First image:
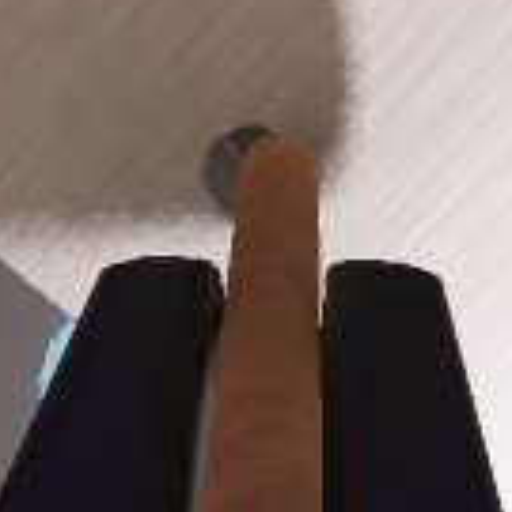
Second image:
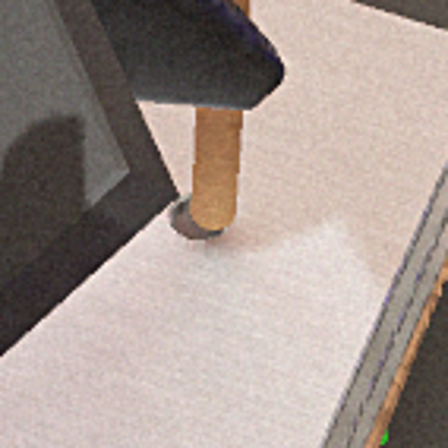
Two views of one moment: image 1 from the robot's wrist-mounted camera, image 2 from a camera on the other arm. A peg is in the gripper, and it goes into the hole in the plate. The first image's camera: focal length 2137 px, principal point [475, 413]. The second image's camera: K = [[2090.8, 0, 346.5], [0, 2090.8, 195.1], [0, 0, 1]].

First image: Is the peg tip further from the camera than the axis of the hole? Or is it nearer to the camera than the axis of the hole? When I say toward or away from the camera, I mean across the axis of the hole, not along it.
Nearer

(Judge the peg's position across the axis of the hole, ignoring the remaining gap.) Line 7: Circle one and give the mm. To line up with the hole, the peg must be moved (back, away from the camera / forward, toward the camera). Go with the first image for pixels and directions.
Back, away from the camera, 1.4 mm

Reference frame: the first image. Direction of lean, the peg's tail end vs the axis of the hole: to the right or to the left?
Right

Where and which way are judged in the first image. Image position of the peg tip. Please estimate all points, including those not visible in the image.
[279, 169]

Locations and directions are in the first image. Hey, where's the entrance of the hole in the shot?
[252, 174]

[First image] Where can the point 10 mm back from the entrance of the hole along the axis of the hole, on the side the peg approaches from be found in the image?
[240, 217]

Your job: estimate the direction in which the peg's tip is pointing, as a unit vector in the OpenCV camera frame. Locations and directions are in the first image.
[-0.07, -0.37, 0.93]

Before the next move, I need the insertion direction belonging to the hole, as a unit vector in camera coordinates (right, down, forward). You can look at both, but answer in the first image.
[-0.02, -0.37, 0.93]

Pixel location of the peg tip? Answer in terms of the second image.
[213, 214]

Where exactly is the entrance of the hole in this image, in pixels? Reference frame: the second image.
[199, 216]

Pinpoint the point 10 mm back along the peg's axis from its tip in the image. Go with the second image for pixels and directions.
[216, 160]

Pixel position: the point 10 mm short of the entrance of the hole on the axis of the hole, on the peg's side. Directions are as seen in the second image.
[201, 158]

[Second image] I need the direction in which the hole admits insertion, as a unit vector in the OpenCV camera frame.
[-0.07, 0.63, 0.77]

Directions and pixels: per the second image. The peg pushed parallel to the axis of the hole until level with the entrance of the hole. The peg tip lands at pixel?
[213, 226]

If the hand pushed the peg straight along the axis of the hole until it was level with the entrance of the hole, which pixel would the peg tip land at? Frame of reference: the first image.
[281, 161]
